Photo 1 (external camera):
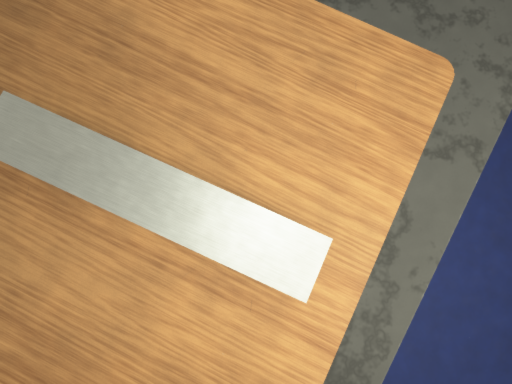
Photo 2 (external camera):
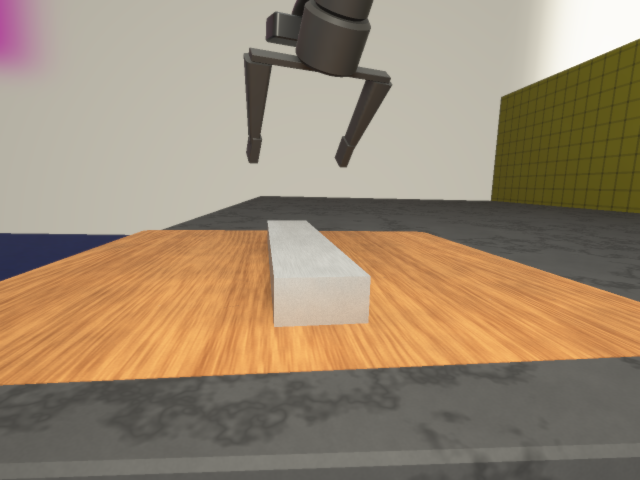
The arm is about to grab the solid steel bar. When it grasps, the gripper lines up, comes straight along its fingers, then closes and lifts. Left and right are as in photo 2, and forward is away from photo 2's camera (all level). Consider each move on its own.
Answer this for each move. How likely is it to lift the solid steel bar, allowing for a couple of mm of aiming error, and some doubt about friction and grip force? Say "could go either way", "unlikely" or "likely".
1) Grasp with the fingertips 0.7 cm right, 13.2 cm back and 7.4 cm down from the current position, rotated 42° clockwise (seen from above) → unlikely
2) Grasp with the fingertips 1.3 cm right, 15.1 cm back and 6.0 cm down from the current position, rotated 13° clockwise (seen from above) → unlikely
